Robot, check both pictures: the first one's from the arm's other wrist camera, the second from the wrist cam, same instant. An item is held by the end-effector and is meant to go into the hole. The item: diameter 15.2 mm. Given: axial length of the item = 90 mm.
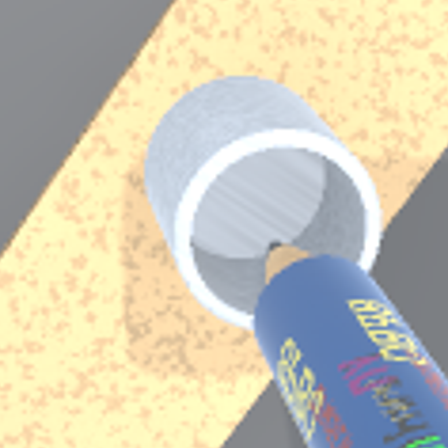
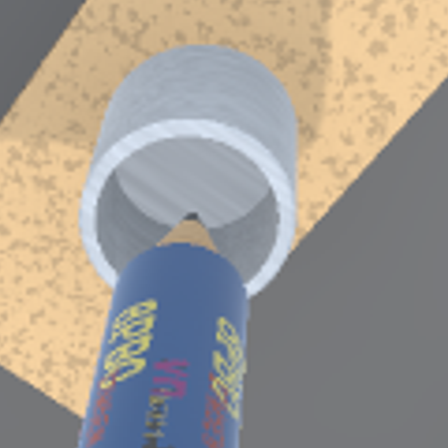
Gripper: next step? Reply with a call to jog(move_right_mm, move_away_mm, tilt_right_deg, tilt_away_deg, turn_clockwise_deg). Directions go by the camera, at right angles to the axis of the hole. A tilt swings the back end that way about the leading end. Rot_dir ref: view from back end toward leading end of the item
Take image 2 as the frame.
jog(-0.7, 1.2, 0, 0, 0)
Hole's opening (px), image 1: (279, 234)
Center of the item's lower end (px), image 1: (274, 246)
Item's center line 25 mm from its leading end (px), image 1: (320, 321)
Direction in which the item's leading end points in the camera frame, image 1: [-0.19, -0.43, 0.88]
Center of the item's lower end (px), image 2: (192, 217)
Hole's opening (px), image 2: (185, 222)
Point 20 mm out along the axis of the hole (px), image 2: (174, 294)
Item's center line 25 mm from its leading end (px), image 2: (178, 308)
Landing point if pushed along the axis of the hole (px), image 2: (192, 213)
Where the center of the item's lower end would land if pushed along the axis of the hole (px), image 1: (272, 243)

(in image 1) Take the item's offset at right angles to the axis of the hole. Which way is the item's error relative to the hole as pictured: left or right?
Left
